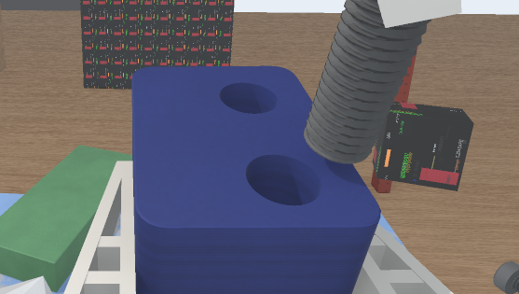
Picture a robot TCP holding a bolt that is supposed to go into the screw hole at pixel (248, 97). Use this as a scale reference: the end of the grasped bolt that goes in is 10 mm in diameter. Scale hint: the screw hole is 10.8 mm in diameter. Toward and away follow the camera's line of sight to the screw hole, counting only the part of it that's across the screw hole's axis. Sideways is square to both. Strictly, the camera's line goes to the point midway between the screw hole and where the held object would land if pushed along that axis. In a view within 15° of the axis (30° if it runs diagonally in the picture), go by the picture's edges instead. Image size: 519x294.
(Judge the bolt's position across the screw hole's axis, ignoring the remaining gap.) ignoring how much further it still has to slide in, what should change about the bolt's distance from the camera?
make it farther
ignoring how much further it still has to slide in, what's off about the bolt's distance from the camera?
it's too close
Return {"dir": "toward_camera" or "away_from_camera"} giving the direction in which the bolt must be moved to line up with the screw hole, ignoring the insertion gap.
{"dir": "away_from_camera"}
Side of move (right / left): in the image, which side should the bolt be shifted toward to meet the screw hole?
Left
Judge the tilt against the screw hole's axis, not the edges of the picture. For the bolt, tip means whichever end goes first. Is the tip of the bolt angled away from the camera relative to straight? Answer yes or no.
yes
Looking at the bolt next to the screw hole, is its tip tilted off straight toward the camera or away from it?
Its tip is tilted off away from the camera.
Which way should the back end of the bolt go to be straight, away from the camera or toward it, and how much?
Away from the camera, 5 degrees.
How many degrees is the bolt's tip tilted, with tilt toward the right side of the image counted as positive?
-3°
